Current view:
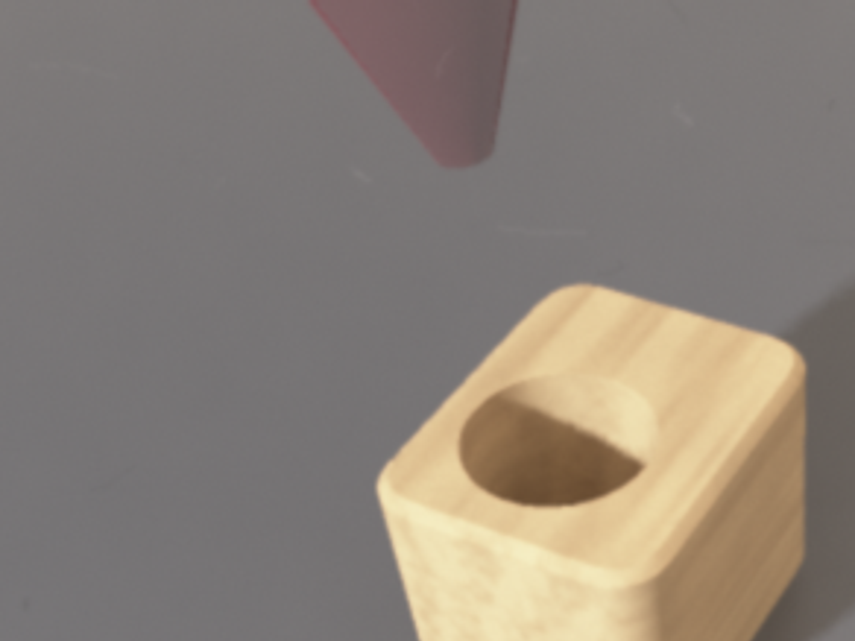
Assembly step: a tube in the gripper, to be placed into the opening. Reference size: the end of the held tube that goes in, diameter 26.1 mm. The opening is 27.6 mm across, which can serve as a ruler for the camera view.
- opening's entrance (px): (558, 437)
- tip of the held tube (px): (465, 155)
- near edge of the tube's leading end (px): (466, 167)
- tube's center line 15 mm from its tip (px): (430, 23)
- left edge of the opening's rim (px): (458, 453)
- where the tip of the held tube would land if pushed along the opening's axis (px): (517, 441)
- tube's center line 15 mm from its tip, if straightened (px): (441, 28)
